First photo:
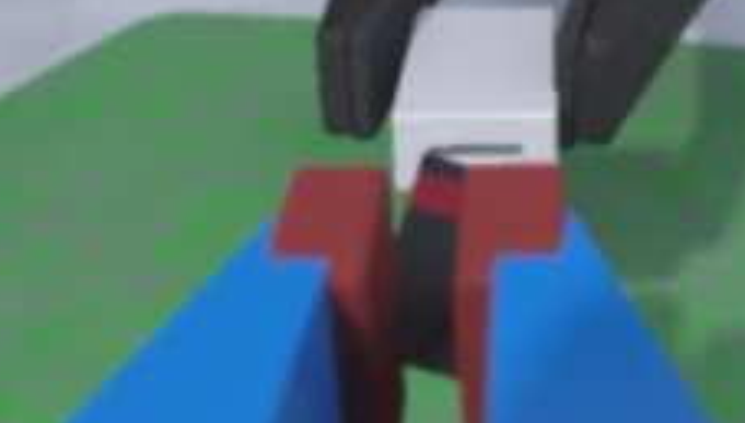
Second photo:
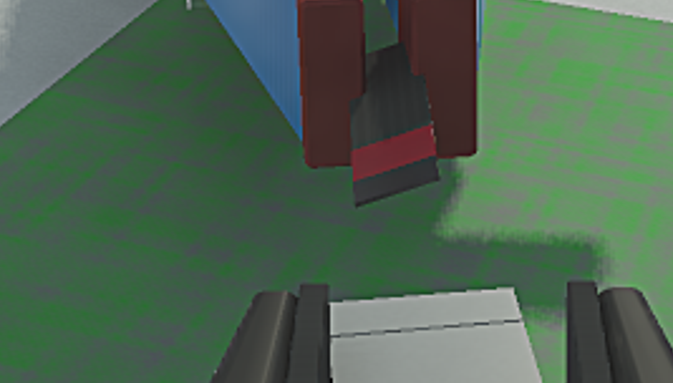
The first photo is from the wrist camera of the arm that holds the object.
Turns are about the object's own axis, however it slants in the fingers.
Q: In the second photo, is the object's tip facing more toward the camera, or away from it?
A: toward

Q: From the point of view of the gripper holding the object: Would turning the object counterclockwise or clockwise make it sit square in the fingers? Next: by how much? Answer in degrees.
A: counterclockwise, 18°
